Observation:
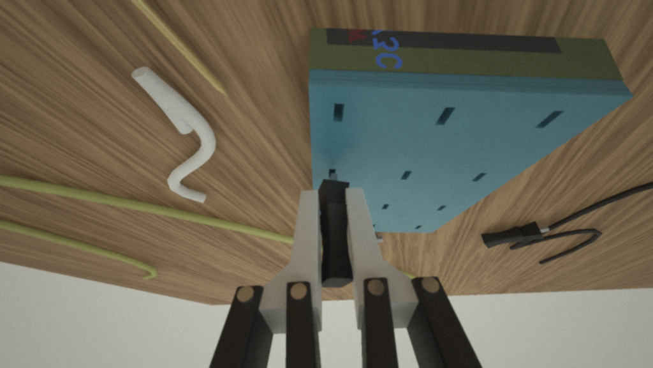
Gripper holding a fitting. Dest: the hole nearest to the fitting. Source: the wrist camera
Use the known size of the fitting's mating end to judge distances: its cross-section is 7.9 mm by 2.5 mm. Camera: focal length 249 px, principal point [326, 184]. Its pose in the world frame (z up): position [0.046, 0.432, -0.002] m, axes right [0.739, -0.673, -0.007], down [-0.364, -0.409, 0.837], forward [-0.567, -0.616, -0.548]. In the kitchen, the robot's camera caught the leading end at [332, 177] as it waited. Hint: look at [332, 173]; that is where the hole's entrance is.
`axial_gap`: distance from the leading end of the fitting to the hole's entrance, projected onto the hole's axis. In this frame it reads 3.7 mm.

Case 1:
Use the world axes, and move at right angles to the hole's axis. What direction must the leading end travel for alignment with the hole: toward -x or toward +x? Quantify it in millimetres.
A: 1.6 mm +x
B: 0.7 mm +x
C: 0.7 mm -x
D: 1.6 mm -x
D
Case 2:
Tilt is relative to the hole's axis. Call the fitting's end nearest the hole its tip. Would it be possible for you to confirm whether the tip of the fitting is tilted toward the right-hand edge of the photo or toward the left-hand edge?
It is tilted toward the left-hand edge.
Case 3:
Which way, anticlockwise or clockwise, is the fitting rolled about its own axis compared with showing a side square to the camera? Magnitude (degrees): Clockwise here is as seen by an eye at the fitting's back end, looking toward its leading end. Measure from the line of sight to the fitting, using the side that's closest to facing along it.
Hard to tell from this view: probably between 32° clockwise and 4° clockwise. A closer look or another angle would help.
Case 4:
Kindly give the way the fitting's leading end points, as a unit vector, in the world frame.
[-0.01, 0.03, -1.00]
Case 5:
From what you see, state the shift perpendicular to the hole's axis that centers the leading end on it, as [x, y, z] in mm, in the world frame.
[-1.6, -1.8, -0.3]
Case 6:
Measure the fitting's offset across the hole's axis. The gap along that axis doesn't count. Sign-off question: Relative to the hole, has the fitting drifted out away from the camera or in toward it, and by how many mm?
In toward the camera, 2.4 mm
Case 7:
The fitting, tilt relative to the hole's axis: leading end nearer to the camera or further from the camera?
Further
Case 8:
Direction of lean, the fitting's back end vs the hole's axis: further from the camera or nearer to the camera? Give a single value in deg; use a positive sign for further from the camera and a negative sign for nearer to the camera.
-5
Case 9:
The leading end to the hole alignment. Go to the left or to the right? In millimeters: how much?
0.0 mm
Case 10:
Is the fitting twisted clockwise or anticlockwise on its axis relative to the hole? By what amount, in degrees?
Can't tell exactly from this view: probably between 35° clockwise and 7° clockwise. A closer look or another angle would help.
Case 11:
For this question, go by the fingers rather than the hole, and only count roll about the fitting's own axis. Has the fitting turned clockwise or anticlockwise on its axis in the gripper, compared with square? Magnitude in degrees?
Unclear from this view: probably between 25° clockwise and 3° anticlockwise. I'd look again from closer, or from another side.
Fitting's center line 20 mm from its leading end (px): [333, 216]
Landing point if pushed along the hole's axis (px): [332, 171]
